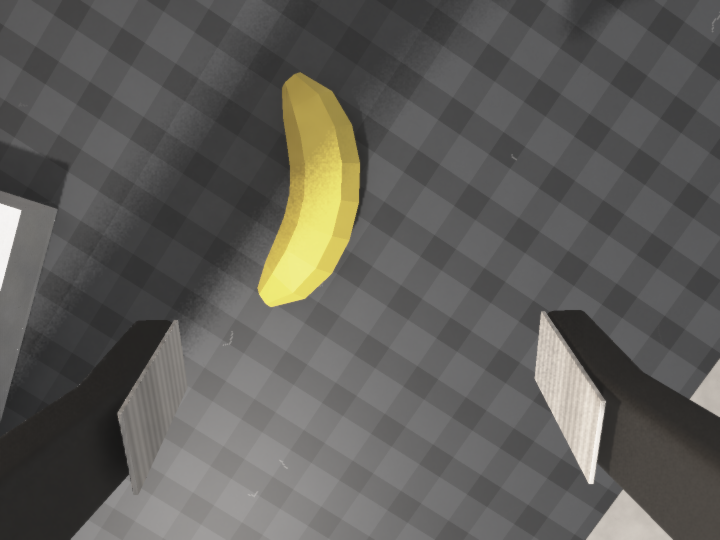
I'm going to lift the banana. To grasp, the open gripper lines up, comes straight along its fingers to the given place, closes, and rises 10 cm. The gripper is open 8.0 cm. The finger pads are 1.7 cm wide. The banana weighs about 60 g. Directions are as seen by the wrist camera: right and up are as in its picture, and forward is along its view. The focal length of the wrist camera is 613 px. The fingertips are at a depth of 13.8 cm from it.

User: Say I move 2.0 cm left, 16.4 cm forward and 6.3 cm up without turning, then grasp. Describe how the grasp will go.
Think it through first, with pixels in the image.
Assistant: Open fingertips: (238, 181) and (400, 177)
Their height above the table: 0.5 cm
Way in: clear.
The fingers overlap it by 2.7 cm from their tips.
Width at the pads: 3.4 cm
Once gripped, the pads press on it about 5° from head-on.
Weight: about 60 g
Center of mass: (313, 196)
The pads can hold that.
Answer: It's held firmly, and lifts cleanly.

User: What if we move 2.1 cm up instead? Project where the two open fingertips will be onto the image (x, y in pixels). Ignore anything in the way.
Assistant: (183, 259) and (537, 250)

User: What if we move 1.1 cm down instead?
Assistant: (183, 401) and (537, 392)
